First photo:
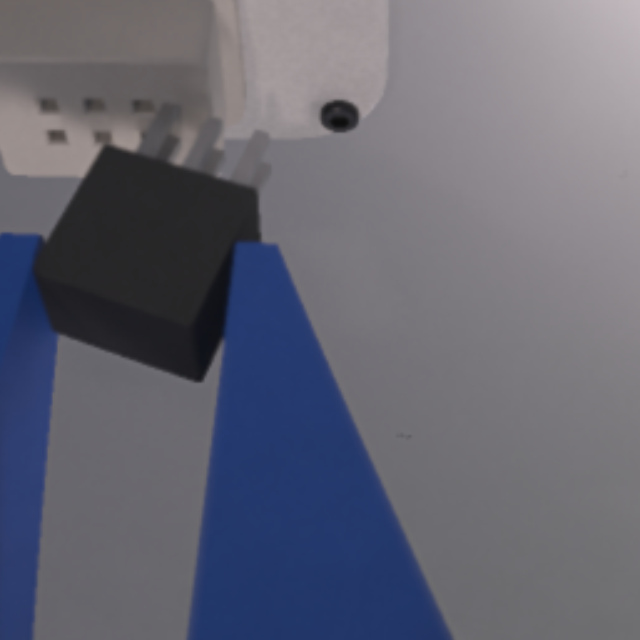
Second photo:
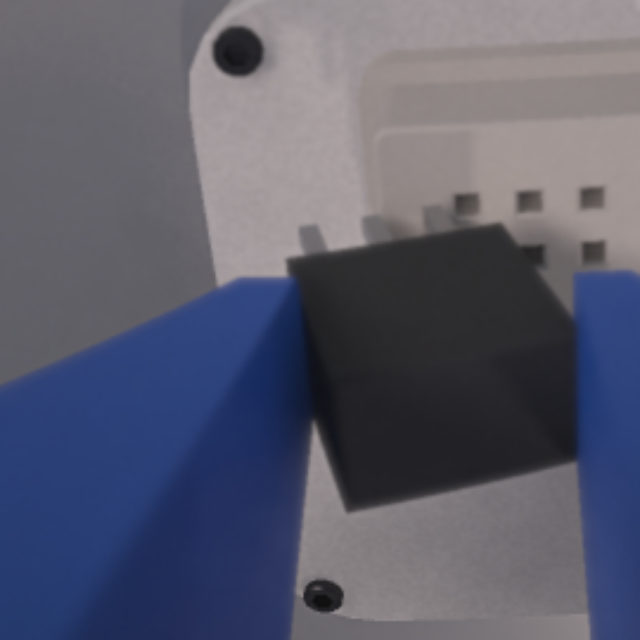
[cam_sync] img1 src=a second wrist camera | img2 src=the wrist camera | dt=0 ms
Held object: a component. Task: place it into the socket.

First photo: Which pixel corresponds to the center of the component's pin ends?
(217, 138)
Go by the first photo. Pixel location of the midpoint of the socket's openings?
(98, 123)
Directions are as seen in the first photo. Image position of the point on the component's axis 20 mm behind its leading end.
(135, 292)
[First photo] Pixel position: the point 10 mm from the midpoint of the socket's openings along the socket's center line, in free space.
(84, 199)
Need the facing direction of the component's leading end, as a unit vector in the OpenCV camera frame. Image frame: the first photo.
[0.35, -0.68, 0.64]
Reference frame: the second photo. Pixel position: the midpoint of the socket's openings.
(531, 230)
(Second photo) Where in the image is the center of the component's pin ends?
(372, 251)
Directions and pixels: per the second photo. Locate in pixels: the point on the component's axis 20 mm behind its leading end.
(444, 389)
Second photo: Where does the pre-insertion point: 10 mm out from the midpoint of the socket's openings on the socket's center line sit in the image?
(536, 295)
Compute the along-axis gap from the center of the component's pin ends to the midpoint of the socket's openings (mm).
2.0 mm
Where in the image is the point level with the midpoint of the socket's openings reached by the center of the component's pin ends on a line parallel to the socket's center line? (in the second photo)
(374, 239)
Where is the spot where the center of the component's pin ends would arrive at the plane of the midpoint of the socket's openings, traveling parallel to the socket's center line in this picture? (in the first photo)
(219, 123)
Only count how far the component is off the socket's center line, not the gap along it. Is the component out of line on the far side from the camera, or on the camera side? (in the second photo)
On the far side from the camera, 1.5 mm.
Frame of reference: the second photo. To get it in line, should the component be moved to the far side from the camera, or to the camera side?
To the camera side, 1.5 mm.
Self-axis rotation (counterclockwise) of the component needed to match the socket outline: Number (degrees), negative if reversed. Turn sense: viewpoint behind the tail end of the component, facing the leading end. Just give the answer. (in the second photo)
1.3
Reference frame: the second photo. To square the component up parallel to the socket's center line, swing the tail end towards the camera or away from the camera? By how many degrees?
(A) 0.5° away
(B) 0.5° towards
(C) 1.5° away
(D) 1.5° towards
C
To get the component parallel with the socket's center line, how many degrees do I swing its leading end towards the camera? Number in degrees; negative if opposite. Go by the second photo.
1.5
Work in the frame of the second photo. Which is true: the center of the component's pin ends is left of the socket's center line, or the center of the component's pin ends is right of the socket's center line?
left
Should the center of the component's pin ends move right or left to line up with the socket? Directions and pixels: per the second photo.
right
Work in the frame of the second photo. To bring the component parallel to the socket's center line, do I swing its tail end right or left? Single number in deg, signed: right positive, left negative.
-18.1
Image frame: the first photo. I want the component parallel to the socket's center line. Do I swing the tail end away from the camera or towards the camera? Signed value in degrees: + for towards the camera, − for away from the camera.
3.6
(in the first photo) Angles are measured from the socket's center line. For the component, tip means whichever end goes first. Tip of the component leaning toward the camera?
Yes
